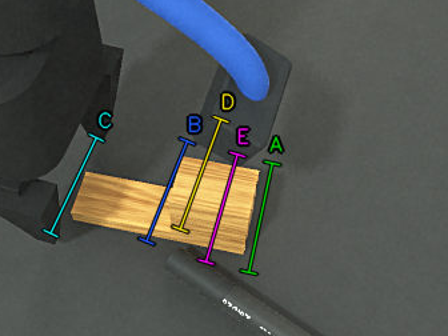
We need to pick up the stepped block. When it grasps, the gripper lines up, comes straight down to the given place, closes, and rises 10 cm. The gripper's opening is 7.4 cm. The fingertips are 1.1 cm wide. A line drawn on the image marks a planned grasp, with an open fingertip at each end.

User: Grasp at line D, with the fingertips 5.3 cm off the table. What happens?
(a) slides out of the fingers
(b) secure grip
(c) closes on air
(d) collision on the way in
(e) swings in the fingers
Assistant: c
